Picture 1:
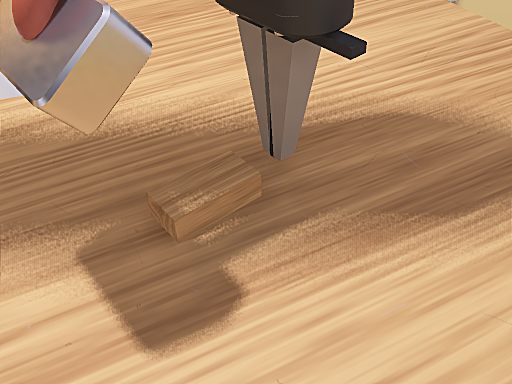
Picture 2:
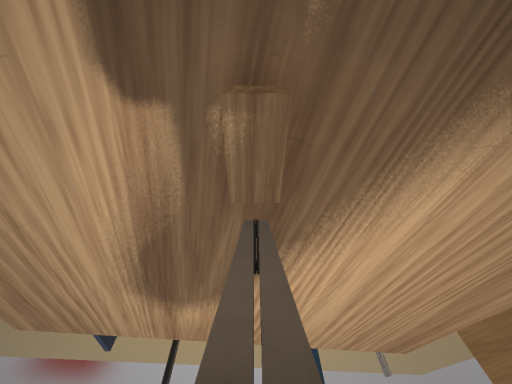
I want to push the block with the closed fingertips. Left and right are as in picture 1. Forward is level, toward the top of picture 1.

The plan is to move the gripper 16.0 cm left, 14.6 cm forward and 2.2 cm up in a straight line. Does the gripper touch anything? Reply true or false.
false
